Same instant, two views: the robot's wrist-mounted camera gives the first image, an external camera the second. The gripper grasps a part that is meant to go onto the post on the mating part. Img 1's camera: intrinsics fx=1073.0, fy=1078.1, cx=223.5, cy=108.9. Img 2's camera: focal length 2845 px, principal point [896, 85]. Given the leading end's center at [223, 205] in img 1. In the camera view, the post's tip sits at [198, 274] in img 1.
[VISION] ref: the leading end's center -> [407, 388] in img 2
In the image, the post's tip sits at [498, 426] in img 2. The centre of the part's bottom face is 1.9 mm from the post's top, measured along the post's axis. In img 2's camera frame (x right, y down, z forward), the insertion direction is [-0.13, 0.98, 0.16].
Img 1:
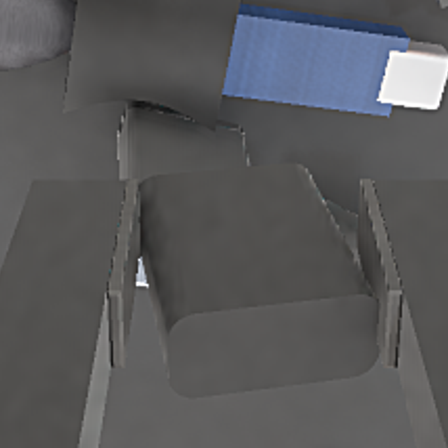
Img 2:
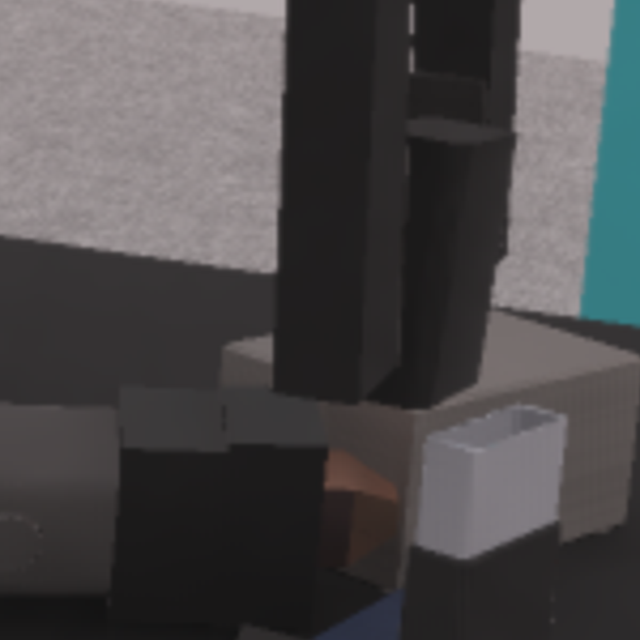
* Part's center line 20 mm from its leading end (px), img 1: [252, 283]
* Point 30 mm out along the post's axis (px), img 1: [215, 404]
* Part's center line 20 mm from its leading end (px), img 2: [432, 232]
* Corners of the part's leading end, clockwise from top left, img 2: [326, 394], [392, 364], [484, 382], [424, 413]
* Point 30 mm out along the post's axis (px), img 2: [523, 192]
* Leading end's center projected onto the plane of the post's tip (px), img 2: [406, 402]
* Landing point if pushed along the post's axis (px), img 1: [222, 198]
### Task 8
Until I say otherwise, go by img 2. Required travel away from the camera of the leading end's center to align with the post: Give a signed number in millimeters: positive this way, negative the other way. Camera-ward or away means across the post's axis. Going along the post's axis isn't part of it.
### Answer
-7.0
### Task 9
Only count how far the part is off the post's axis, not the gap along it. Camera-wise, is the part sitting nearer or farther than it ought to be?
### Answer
farther
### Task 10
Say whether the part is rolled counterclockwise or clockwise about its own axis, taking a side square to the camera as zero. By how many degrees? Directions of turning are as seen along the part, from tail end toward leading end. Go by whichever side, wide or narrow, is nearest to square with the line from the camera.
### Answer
16 degrees clockwise
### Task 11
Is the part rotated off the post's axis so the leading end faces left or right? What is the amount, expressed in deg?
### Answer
3 degrees left
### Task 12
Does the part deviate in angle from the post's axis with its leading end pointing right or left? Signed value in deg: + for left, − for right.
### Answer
+3
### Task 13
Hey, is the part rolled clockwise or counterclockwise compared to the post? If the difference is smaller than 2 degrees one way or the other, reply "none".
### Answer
Counterclockwise
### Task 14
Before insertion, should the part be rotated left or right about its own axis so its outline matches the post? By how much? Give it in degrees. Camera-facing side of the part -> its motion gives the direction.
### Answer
17 degrees left
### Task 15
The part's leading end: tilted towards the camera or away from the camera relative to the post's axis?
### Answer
Towards
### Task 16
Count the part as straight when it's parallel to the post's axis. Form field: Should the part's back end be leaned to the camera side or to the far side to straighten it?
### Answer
The back end should be leaned 5° to the camera side.
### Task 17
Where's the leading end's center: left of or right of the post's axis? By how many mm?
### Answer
11.7 mm left
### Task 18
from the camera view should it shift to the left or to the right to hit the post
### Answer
to the right
